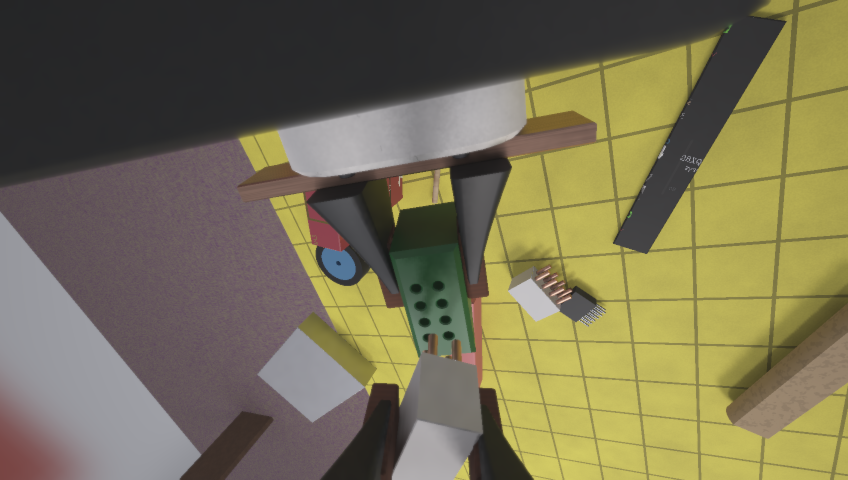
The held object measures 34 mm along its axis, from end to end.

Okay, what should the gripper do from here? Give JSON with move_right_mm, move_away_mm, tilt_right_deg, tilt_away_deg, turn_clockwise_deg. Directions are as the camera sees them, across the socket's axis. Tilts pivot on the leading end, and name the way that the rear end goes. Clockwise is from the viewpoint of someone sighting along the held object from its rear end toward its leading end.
{"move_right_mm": -1.1, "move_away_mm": -9.0, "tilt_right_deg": 0, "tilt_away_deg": 0, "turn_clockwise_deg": -27}

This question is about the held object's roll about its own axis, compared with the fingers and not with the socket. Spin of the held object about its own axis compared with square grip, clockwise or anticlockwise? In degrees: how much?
Clockwise, 16°

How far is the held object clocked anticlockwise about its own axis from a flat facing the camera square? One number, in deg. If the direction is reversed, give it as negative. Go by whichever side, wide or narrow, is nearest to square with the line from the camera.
-16

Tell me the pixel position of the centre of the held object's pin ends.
(434, 363)

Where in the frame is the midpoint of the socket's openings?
(433, 313)

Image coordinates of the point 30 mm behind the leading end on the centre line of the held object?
(431, 448)

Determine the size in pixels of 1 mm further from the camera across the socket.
2.1

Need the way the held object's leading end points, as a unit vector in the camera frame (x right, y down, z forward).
[0.05, -0.50, 0.86]

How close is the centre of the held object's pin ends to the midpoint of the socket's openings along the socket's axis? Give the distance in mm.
16 mm

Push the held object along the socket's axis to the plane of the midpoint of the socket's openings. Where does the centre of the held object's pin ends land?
(435, 331)
